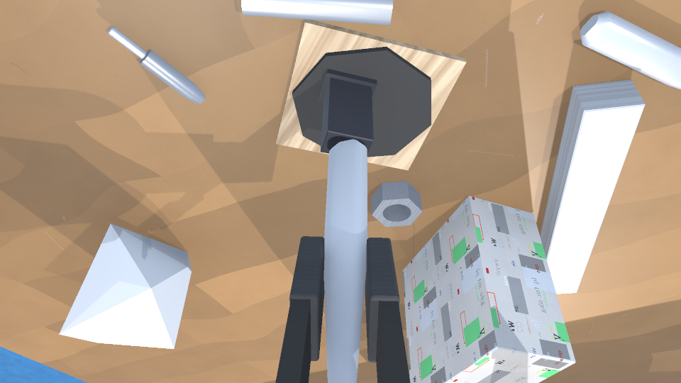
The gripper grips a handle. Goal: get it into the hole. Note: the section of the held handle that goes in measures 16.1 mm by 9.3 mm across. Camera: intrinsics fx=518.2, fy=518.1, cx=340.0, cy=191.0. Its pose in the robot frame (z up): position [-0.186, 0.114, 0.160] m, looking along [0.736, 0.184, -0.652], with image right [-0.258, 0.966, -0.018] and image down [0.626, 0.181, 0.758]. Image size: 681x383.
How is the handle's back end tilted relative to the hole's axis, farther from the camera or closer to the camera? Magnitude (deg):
3 degrees farther
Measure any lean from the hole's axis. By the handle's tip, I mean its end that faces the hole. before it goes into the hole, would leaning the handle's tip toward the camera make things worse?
yes
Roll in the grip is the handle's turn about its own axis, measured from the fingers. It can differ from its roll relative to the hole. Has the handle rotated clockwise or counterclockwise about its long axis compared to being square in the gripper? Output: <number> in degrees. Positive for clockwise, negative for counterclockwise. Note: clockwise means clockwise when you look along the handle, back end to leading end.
-18
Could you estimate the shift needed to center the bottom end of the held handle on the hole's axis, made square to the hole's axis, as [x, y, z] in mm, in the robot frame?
[2.2, -0.1, 0.0]
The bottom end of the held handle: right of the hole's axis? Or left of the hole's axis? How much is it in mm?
1 mm right
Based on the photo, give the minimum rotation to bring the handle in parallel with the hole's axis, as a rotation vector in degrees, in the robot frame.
[0, -3, 0]
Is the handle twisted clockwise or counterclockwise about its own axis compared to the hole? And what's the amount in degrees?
33 degrees counterclockwise
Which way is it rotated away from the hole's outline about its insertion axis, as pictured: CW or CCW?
CCW
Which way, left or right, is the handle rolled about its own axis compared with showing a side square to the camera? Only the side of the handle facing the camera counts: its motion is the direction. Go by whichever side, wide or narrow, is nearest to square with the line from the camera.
Left
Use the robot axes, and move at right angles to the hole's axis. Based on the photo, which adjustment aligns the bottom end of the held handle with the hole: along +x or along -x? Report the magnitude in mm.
2 mm +x
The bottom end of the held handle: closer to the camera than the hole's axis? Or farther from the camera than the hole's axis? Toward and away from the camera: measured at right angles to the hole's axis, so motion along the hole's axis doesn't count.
Closer
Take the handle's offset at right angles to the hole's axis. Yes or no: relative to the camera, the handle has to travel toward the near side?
No
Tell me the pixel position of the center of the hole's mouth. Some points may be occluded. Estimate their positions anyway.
(346, 146)
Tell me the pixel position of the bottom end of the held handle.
(348, 144)
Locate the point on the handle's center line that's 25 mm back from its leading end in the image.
(347, 191)
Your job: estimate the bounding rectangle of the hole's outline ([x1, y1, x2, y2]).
[326, 136, 366, 156]
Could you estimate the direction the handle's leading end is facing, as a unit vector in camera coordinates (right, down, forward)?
[0.03, -0.79, 0.61]
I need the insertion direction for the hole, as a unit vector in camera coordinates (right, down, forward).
[0.02, -0.76, 0.65]
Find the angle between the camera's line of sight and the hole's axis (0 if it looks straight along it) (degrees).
44
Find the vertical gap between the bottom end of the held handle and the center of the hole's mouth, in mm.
1
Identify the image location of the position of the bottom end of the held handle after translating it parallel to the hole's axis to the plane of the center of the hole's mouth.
(348, 143)
